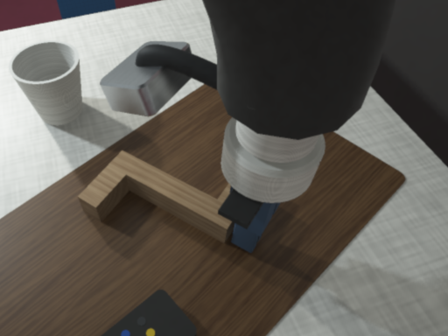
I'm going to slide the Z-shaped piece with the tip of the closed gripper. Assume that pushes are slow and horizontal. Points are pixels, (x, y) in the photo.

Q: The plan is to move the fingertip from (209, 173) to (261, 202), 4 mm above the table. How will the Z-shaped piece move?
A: It slides, and turns clockwise by about 15° (seen from above).

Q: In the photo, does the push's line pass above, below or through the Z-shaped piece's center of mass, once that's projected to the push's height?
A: Above it

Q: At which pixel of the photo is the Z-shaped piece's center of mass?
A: (170, 194)

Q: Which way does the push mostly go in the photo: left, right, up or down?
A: right
